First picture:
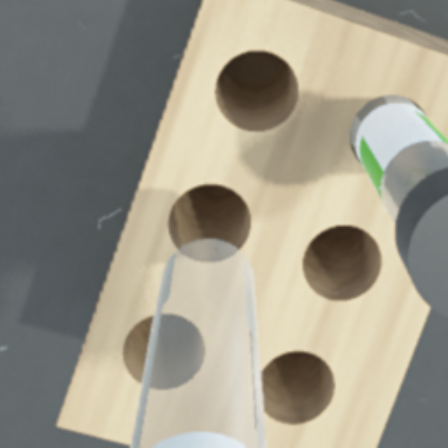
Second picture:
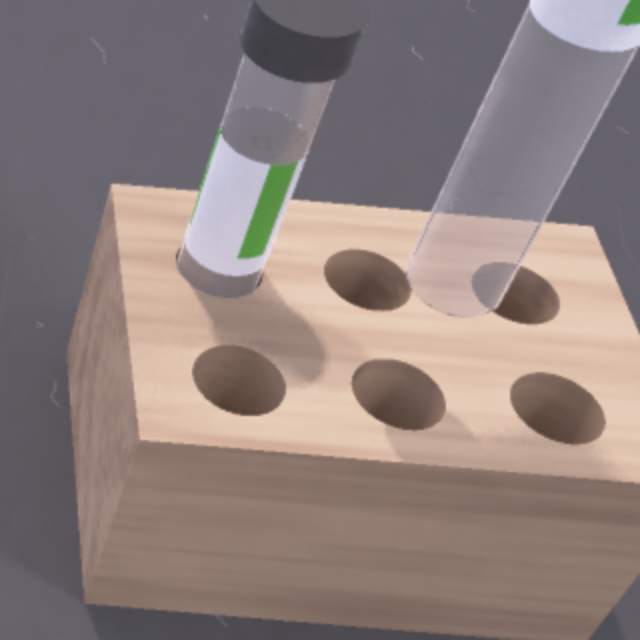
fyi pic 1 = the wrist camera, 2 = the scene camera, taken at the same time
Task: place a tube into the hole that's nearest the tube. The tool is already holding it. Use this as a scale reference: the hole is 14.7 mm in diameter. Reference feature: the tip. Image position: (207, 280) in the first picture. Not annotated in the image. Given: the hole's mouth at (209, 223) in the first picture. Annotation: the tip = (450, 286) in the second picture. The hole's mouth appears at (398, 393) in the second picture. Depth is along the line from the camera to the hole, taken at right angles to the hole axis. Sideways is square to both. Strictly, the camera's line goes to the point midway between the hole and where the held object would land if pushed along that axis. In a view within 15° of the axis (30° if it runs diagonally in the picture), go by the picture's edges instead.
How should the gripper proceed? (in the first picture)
It's lined up and straight, so push it straight in.
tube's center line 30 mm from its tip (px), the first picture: (201, 393)
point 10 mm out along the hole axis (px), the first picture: (208, 245)
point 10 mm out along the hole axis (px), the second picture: (420, 351)
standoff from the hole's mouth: 24 mm
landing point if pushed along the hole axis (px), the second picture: (396, 393)
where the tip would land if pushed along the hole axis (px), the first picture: (210, 222)
